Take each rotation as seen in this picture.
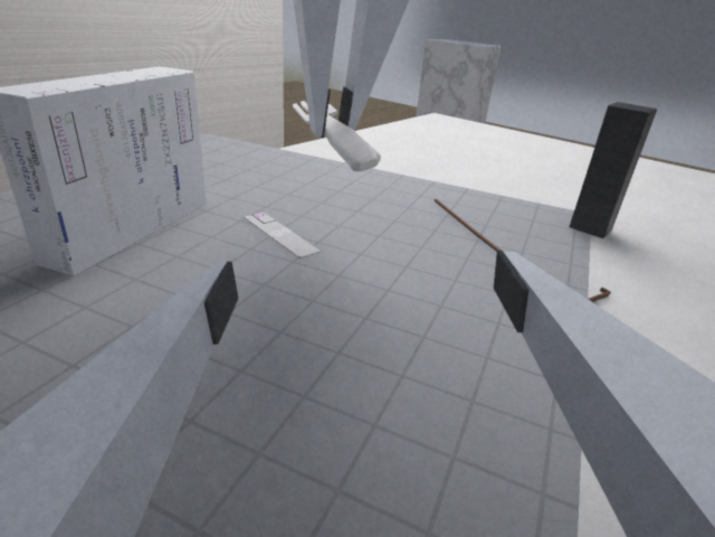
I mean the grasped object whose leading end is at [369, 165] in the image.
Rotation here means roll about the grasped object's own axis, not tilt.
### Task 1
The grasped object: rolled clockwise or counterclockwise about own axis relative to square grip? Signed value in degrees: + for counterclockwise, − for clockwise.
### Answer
+23
